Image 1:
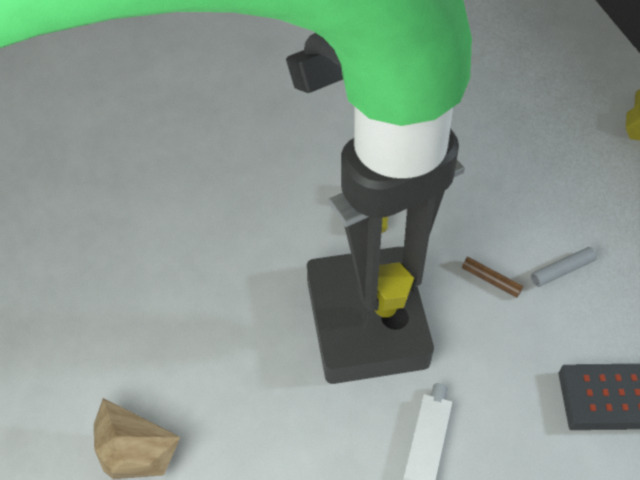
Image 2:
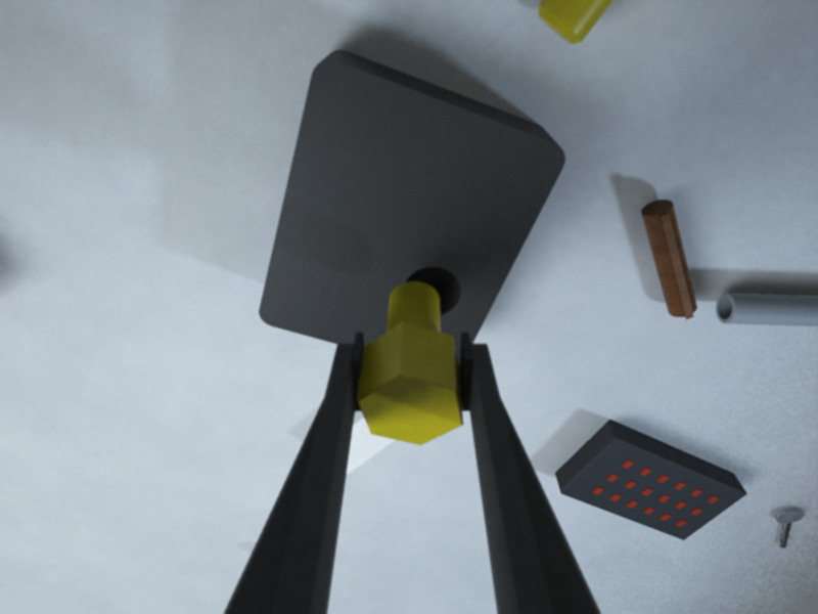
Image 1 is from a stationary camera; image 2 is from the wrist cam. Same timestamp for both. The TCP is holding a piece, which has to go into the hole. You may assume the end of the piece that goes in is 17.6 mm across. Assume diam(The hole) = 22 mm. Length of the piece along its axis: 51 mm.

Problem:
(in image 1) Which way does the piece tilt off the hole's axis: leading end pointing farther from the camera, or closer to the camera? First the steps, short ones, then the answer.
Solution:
If it were straight, the piece would be seen about 30° from end-on
It's seen about 23° from end-on
Its rear end leans 30 - 23 = 7° closer to the camera, so its leading end points farther from the camera
Answer: Farther
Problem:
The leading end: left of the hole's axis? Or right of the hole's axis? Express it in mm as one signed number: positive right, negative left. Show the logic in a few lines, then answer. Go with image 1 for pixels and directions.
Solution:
Leading end at [384, 307], hole at [394, 317]
Gap along the axis ≈ 12.9 mm
Pushed straight in, it lands at [384, 315]
Its miss has a component of 11.0 px left
Scale that way ≈ 1.28 px/mm
Offset = 11.0 / 1.28 = 8.6 mm
Answer: -8.6
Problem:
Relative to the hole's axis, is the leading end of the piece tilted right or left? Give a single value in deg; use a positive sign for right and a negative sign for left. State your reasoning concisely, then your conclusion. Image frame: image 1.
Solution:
Leading end at [384, 307]
50 mm back along its center line: [392, 280]
If it were straight, that would be at [388, 272]
The difference has a component of 4.7 px right
At about 1.4 px/mm, that's 4.7 / 1.4 = 3.4 mm
Its rear end leans asin(3.4 / 50) = 4° that way, so its leading end points left
Answer: -4
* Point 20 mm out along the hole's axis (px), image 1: [396, 304]
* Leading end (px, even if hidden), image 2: [414, 297]
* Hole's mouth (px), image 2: [431, 292]
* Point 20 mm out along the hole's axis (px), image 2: [433, 321]
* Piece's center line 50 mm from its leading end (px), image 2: [411, 411]
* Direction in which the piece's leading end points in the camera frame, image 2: [0.02, -0.65, 0.76]
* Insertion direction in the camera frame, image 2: [0.00, -0.54, 0.84]
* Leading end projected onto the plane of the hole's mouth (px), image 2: [414, 280]
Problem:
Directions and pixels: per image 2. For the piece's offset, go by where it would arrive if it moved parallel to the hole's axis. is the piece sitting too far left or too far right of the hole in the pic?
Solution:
too far left
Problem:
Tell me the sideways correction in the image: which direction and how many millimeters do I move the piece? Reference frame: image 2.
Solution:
Right, 6.4 mm
